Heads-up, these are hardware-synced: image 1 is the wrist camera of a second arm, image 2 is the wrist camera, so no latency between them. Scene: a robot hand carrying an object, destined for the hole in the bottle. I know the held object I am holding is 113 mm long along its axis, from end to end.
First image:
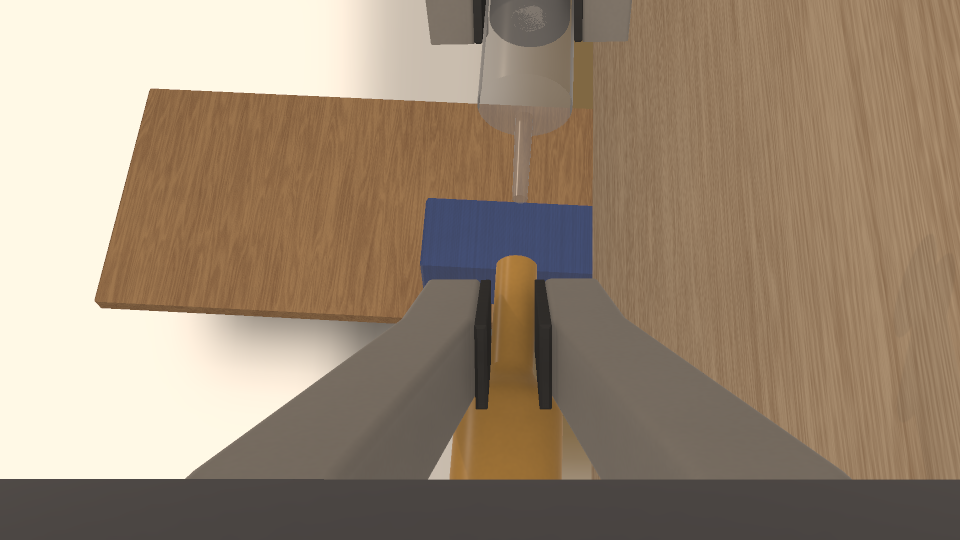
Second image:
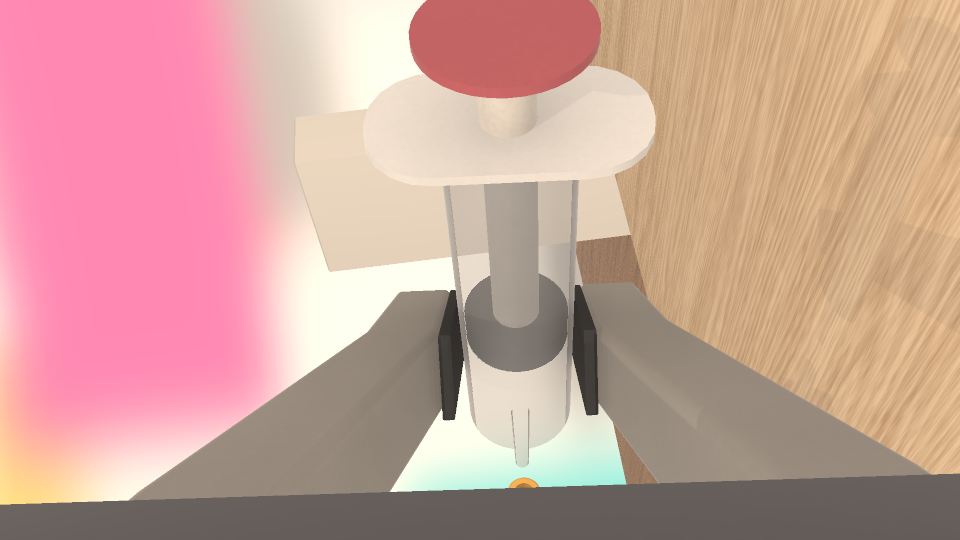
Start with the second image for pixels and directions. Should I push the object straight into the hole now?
Yes. It's lined up and straight, so slide it straight in.
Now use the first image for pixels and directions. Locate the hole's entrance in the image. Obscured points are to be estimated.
(516, 264)
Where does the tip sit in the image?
(519, 199)
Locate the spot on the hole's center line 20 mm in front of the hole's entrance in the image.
(521, 178)
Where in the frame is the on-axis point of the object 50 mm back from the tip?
(529, 15)
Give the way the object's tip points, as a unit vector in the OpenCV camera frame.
[-0.07, 0.87, -0.50]
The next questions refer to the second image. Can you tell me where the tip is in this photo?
(522, 461)
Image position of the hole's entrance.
(524, 491)
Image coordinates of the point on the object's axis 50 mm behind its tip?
(516, 326)
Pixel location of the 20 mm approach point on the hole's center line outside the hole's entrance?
(522, 449)
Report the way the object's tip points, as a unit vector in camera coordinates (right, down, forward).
[0.06, 0.64, 0.77]
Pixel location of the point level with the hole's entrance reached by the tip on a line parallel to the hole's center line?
(523, 492)
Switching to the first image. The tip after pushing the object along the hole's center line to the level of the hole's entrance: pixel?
(516, 264)
